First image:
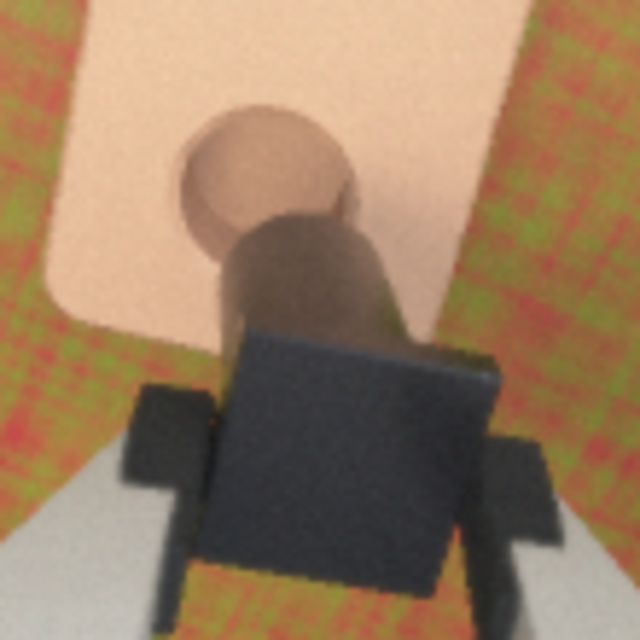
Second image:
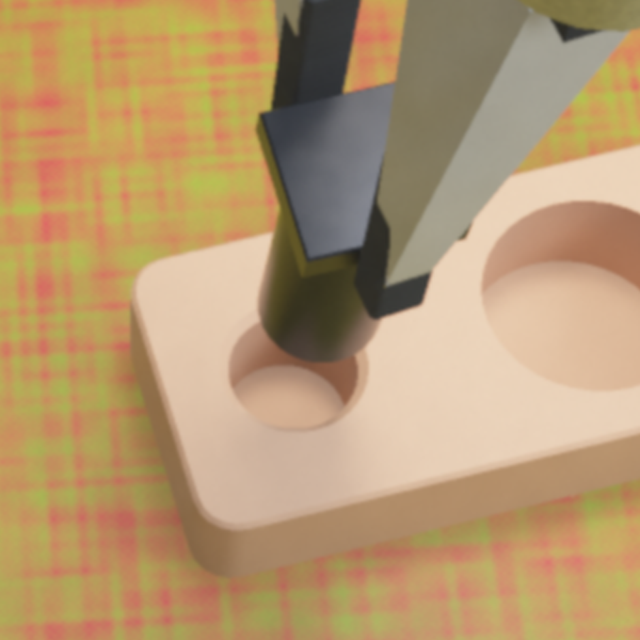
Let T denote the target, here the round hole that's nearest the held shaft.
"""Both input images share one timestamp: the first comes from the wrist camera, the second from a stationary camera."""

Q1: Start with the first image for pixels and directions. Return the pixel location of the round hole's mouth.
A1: [262, 201]

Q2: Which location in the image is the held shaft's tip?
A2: [302, 294]

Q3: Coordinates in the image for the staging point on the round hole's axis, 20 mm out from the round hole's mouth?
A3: [256, 238]

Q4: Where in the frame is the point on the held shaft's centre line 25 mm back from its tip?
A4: [318, 363]

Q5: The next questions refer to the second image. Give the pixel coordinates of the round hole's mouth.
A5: [293, 365]

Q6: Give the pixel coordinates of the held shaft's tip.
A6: [319, 305]

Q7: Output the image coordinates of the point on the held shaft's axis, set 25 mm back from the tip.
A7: [338, 247]

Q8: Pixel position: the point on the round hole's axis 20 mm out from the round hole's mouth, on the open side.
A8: [302, 318]

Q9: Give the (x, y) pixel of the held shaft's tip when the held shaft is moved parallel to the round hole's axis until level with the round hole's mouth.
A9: [302, 397]

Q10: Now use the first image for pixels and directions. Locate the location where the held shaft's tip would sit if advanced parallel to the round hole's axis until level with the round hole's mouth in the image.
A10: [308, 215]

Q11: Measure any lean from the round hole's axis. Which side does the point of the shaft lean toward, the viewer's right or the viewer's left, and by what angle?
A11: The viewer's left, 6°

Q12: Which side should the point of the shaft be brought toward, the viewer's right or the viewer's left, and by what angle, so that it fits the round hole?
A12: The viewer's right, 6°
